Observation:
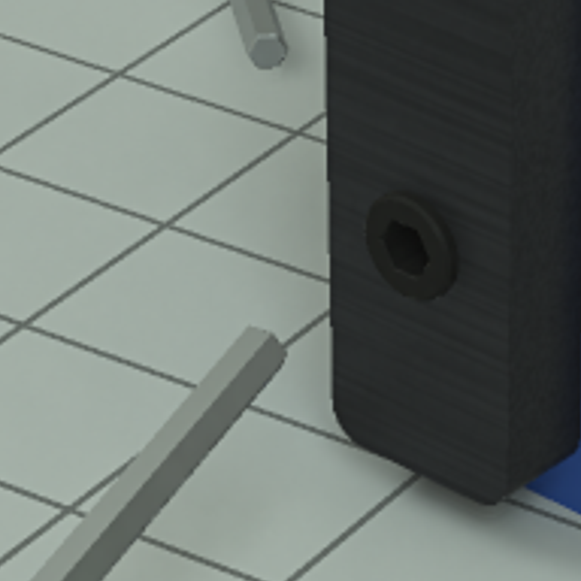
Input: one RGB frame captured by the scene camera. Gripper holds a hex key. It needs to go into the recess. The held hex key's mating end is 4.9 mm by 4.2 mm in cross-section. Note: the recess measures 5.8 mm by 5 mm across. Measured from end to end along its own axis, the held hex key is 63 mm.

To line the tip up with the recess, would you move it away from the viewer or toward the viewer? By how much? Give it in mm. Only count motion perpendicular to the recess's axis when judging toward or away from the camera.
6.9 mm away
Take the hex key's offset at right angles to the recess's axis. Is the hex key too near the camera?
Yes
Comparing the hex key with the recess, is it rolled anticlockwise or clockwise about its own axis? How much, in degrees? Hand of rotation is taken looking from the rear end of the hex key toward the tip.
0°
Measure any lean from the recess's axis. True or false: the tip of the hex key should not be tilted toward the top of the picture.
True
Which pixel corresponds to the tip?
(266, 344)
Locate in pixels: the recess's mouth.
(404, 249)
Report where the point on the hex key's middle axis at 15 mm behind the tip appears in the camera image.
(171, 457)
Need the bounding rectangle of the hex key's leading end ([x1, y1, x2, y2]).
[244, 324, 289, 365]
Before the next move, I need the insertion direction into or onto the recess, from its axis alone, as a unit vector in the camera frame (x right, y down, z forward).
[0.62, -0.46, 0.63]
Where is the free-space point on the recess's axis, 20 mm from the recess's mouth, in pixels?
(255, 334)
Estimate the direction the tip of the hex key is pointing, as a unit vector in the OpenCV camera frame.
[0.49, -0.69, 0.53]
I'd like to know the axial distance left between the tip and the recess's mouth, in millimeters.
24.9
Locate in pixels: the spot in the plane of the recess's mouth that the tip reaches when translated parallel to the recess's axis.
(454, 237)
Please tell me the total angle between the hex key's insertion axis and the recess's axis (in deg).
17
